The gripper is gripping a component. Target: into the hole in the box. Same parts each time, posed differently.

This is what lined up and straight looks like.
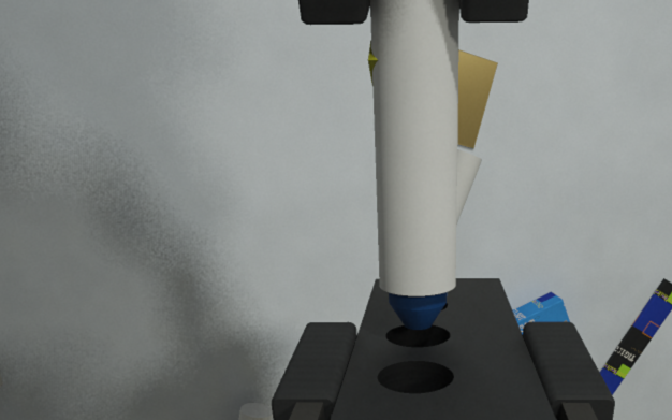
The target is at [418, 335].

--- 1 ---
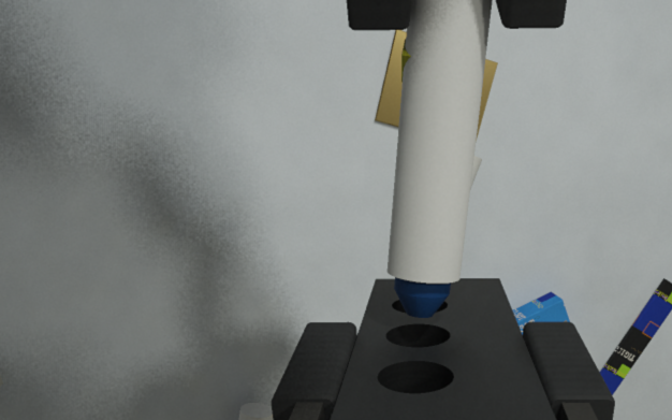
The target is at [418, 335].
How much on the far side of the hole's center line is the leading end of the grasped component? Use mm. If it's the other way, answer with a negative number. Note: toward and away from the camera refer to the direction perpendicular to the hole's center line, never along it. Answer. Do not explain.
5

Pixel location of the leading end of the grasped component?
[419, 314]

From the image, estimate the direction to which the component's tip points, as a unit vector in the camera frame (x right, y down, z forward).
[-0.09, 0.95, 0.28]

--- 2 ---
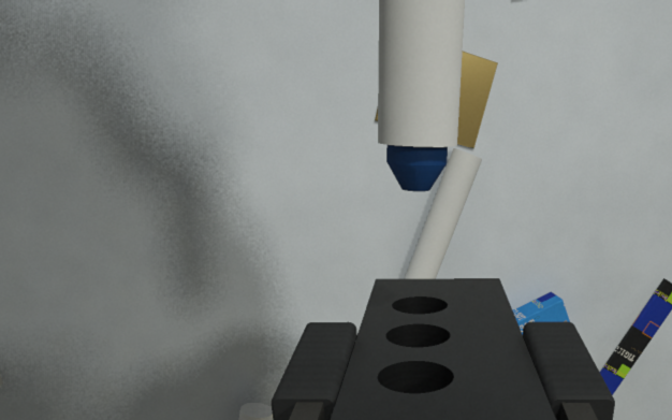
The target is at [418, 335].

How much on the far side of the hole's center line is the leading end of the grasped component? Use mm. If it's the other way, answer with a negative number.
5

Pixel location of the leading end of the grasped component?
[415, 189]

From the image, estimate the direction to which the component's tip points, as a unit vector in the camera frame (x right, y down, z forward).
[-0.03, 0.94, 0.34]

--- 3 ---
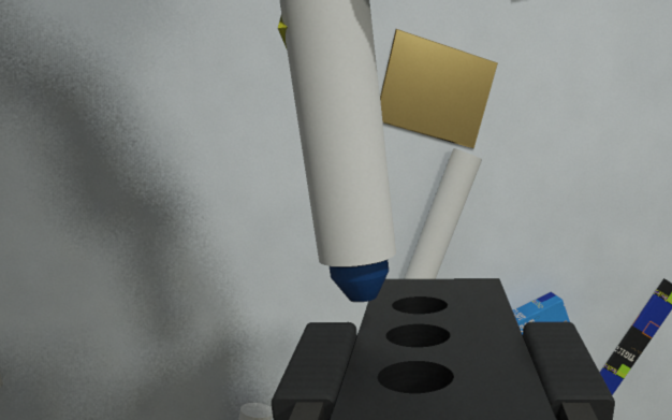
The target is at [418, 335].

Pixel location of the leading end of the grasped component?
[363, 298]

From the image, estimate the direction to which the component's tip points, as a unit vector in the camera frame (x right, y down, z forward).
[0.09, 0.94, 0.33]

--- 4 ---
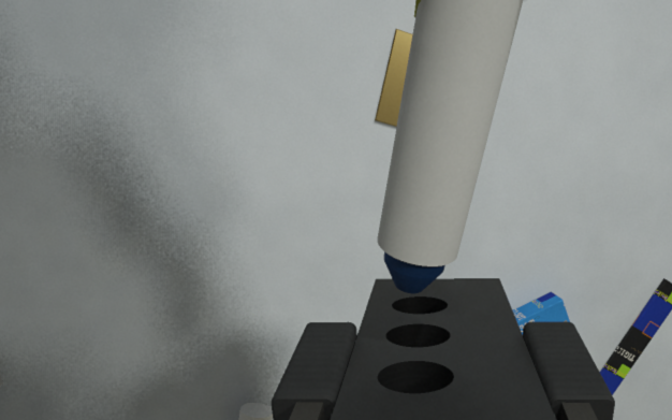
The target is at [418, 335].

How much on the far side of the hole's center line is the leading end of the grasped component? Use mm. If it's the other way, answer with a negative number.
-4

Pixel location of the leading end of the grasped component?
[409, 286]

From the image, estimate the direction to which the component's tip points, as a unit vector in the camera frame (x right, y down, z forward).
[-0.19, 0.83, 0.53]

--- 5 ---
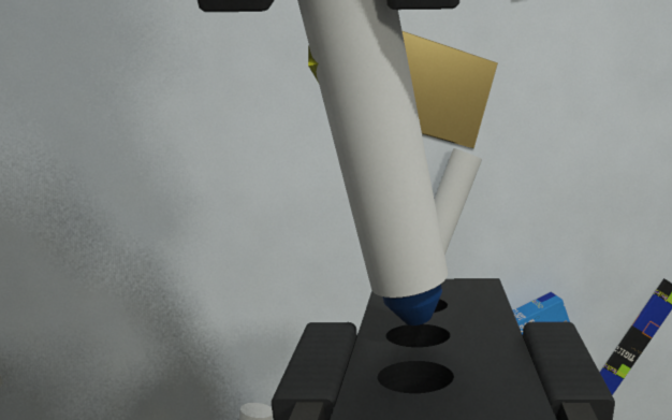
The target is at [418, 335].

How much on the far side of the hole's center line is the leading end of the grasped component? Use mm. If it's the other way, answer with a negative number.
-2

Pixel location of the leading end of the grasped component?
[418, 318]

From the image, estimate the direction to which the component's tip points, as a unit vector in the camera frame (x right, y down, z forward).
[0.20, 0.88, 0.44]

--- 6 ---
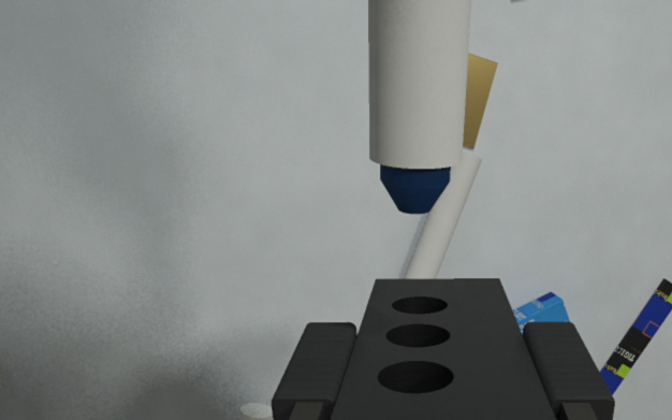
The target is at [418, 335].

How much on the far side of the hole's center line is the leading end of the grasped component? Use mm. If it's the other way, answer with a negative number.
-12

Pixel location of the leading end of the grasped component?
[414, 209]

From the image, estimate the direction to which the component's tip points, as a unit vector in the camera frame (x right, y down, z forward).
[-0.03, 0.89, 0.45]

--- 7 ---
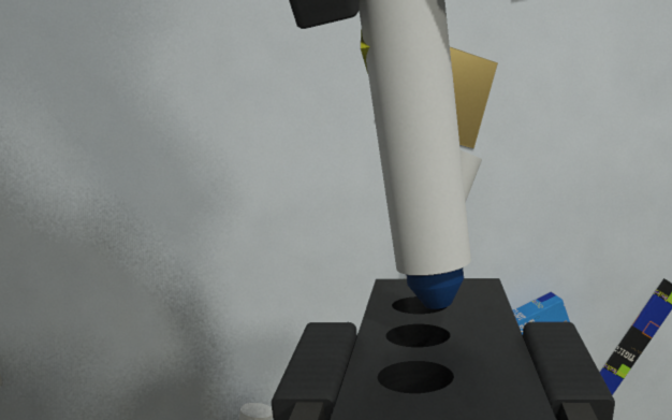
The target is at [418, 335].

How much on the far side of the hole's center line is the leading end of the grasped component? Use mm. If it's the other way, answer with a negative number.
3

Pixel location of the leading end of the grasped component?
[438, 304]

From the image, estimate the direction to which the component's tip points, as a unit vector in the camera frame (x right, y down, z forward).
[0.13, 0.93, 0.34]
